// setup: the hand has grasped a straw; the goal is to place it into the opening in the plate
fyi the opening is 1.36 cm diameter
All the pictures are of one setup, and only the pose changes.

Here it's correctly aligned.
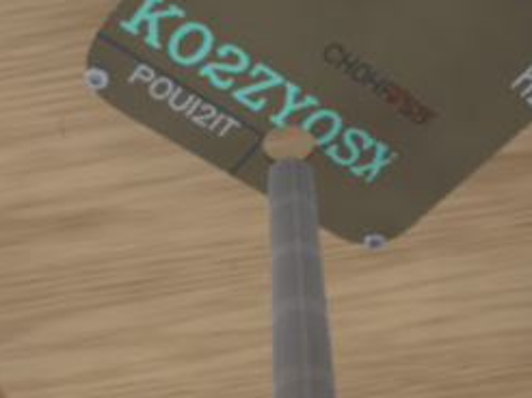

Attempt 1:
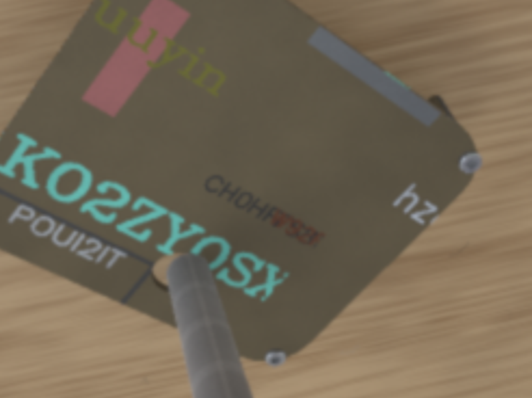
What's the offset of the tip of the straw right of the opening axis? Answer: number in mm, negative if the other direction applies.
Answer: 2.2

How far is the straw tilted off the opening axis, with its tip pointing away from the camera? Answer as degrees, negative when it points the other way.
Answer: 11
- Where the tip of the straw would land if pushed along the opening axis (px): (188, 268)

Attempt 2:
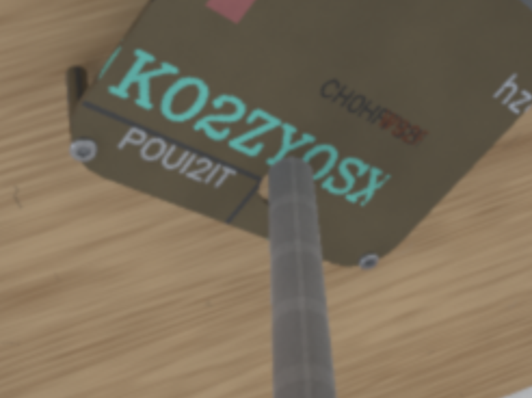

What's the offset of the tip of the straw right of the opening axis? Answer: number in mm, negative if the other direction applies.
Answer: 2.2

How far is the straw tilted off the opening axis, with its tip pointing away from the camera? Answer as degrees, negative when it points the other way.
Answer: 6
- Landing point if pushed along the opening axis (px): (288, 171)

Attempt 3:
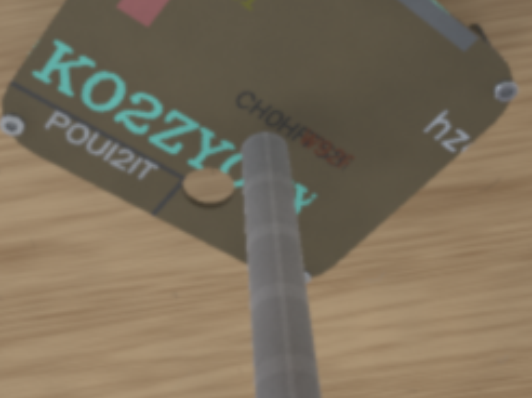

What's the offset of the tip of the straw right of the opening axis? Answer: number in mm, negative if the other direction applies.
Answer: 13.2

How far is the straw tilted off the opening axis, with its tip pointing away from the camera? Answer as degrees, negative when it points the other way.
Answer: -4
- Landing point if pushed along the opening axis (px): (264, 127)

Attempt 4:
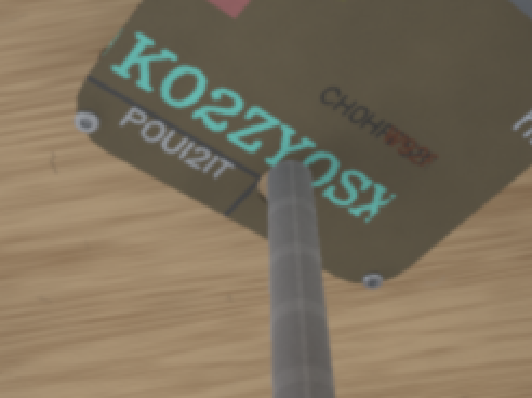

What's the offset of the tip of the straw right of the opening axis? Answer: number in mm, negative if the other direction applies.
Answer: 1.2

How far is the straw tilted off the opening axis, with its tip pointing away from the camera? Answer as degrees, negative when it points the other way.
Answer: 1
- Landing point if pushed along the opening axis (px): (289, 173)

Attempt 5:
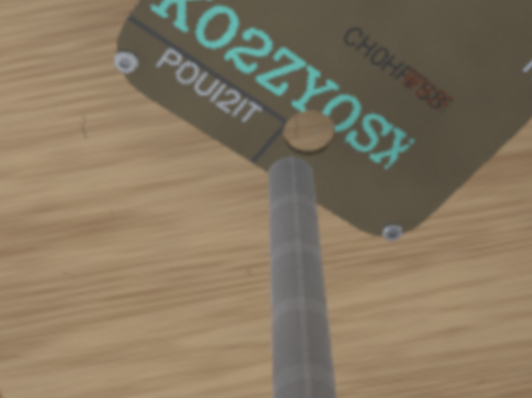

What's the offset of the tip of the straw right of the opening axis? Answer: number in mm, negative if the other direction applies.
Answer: -6.0

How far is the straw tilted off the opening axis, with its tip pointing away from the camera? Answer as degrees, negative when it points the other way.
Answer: -5
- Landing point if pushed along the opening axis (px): (287, 139)

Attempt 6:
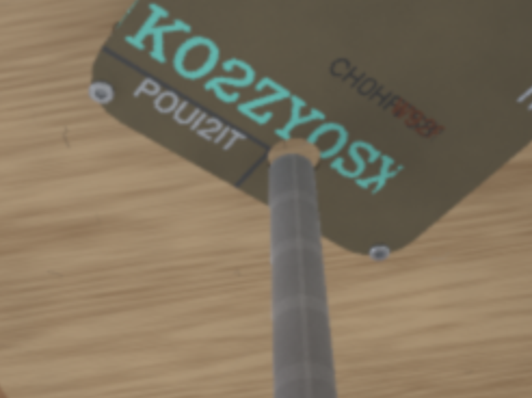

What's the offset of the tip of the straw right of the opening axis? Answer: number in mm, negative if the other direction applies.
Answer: -0.8

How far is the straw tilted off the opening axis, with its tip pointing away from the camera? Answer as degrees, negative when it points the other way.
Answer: 0
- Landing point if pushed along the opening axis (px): (290, 149)

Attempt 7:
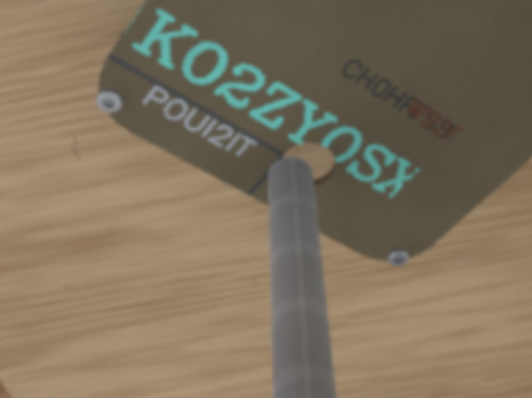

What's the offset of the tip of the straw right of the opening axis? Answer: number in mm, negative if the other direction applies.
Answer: -4.5

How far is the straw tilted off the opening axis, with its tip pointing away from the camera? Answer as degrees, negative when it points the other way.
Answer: 0
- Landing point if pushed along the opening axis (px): (289, 163)
